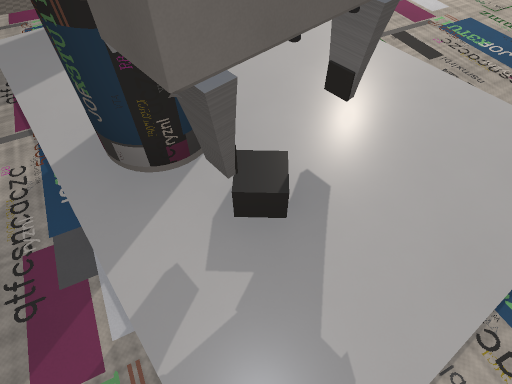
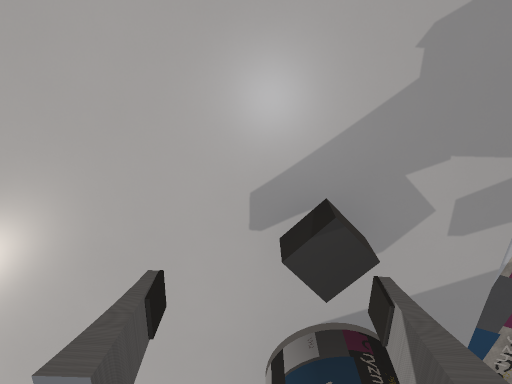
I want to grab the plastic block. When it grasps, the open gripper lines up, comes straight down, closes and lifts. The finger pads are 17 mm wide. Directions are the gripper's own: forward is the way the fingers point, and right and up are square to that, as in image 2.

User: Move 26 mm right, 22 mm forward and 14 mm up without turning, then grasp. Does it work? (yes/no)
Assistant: yes

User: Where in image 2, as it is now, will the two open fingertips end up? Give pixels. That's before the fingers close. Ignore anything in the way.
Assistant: (235, 233) and (418, 238)
